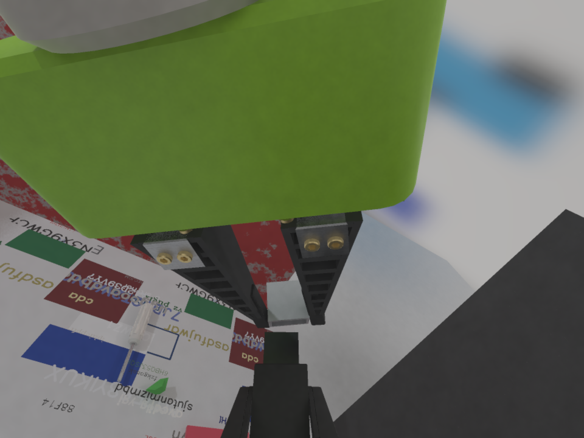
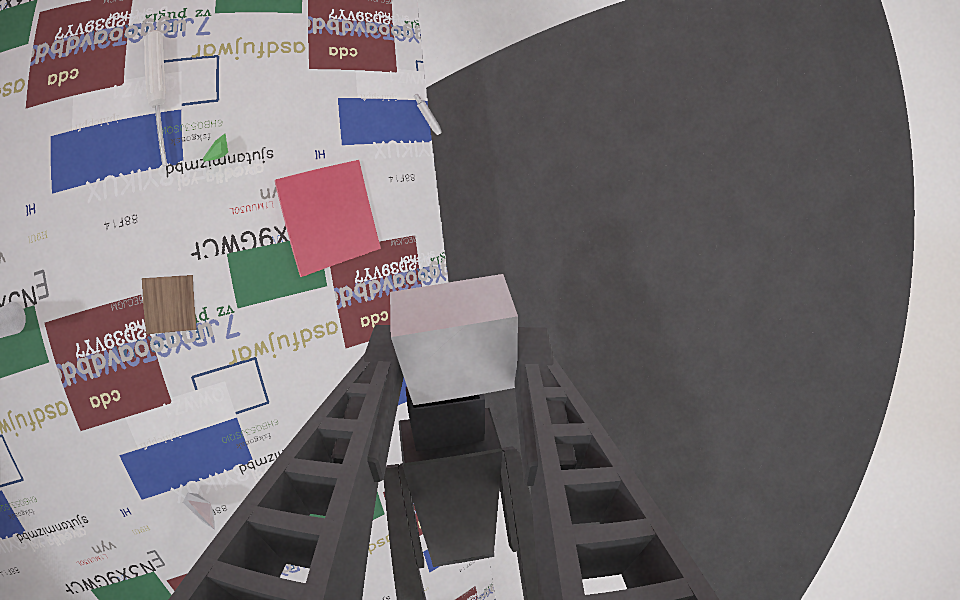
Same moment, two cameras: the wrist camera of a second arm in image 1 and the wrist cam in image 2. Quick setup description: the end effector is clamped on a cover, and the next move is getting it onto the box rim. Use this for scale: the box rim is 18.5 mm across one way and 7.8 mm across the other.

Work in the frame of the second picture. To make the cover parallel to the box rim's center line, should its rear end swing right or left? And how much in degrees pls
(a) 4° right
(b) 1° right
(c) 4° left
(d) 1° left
a

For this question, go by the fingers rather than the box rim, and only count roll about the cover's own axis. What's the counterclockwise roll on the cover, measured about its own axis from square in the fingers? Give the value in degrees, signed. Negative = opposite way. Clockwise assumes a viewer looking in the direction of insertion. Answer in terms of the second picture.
10

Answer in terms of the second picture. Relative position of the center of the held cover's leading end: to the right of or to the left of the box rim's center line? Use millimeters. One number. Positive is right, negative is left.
4.3

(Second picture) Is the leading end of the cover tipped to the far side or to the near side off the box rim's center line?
far side

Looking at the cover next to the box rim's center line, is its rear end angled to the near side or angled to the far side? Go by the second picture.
near side

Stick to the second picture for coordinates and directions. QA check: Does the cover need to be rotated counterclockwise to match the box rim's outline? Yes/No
Yes

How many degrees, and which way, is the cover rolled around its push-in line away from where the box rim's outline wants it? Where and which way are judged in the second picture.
2° clockwise.
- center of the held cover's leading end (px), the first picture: x=289, y=322
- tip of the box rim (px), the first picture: x=281, y=334
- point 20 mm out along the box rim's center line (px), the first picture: x=282, y=301
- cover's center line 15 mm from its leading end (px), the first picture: x=287, y=297
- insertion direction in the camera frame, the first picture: [0.01, 0.75, -0.66]
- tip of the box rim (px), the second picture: x=444, y=393
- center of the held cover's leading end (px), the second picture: x=461, y=375
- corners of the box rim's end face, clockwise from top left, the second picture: x=405, y=386, x=478, y=376, x=485, y=399, x=407, y=410
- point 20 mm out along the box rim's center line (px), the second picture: x=438, y=328
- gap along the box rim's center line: 6.3 mm
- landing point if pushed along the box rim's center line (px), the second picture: x=462, y=393
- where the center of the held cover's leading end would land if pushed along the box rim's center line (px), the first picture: x=289, y=333

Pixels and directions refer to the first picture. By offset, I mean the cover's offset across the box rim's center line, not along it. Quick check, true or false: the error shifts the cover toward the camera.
True

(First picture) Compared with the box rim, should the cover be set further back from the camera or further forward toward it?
Further back
